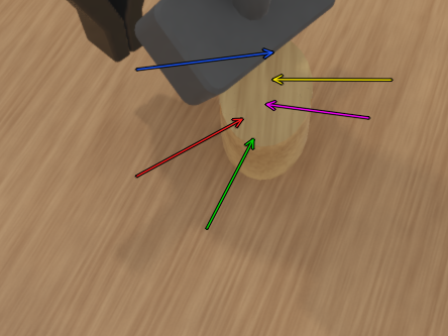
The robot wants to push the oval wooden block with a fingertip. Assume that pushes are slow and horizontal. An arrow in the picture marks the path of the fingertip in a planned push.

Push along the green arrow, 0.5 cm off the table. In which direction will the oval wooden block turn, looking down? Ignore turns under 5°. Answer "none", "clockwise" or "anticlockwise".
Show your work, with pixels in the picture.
The push goes from [206, 228] to [253, 139].
In the picture, it goes mostly up.
The center of mass is at [265, 104]. Projected to the push's height, it's at [265, 115].
The push's line passes through the center of mass.
Pushing up, through the center of mass, slides it with almost no turn.
Answer: none
